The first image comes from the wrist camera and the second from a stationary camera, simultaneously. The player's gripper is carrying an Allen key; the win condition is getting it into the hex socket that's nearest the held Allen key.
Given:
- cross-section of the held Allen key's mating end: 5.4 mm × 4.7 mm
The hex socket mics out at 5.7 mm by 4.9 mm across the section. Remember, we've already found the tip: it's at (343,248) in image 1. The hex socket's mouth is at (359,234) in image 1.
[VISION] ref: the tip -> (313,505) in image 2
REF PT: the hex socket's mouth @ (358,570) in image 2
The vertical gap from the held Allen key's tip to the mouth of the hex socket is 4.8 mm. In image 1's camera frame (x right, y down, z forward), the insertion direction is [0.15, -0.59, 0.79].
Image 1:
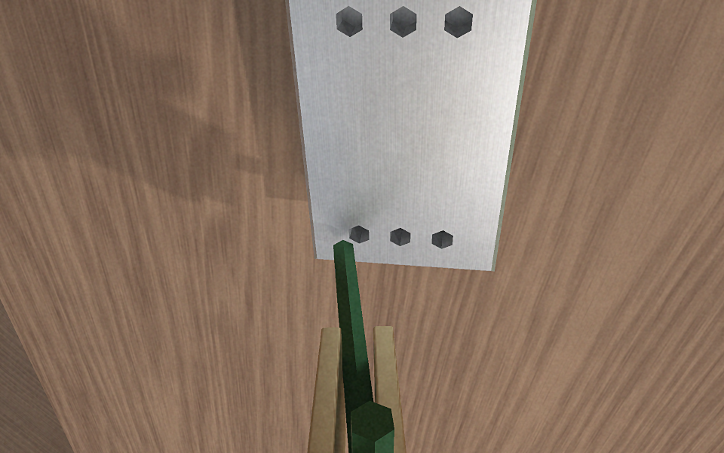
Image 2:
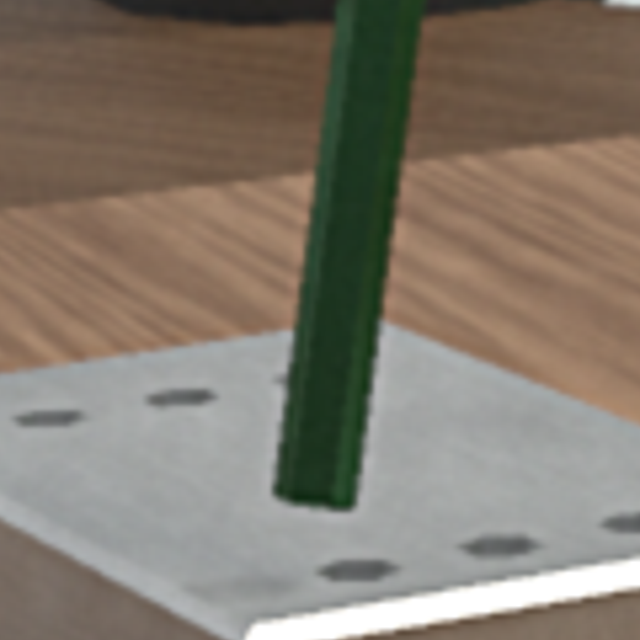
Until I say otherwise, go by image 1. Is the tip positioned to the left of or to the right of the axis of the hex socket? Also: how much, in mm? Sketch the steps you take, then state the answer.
Tip at (343,248), hex socket at (359,234)
Gap along the axis ≈ 4.8 mm
Pushed straight in, it lands at (346,235)
Its miss has a component of 11.8 px left
Scale that way ≈ 4.12 px/mm
Offset = 11.8 / 4.12 = 2.9 mm
Answer: left, 2.9 mm

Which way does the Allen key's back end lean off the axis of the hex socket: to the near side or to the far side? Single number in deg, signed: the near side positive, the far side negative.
7

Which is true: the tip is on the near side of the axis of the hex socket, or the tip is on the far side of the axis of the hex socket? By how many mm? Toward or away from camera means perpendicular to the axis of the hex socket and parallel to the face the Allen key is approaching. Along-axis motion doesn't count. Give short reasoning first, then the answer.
Image 1: tip at (343,248), hex socket at (359,234)
Image 2: tip at (313,505), hex socket at (358,570)
Let g be the gap along the axis, d the offset away from image 1's camera, and s the offset to the right in image 1
s ≈ -2.9 mm
In image 1 it looks 4.0 mm out along the axis: 0.63 g + 0.78 d + 0.01 s = 4.0
In image 2 it looks 4.1 mm out along the axis: 0.97 g - 0.25 d + 0.05 s = 4.1
Solving: g = 4.7 mm, d = 1.3 mm
Answer: far side, 1.3 mm
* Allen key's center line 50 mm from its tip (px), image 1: (362,433)
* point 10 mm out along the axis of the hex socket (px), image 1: (352,261)
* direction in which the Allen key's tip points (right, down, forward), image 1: [-0.08, -0.54, 0.83]
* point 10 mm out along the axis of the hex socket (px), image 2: (349,414)
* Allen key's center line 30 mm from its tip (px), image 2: (378,27)
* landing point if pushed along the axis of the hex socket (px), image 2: (317,580)
